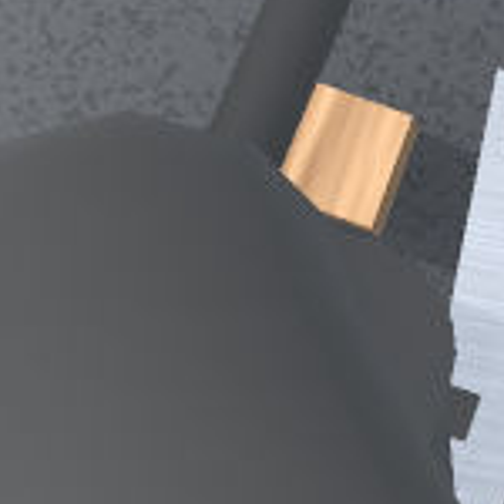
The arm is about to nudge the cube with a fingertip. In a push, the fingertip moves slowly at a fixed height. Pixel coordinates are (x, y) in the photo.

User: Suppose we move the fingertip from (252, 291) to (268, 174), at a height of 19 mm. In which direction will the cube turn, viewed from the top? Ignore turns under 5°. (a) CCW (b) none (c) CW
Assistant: c
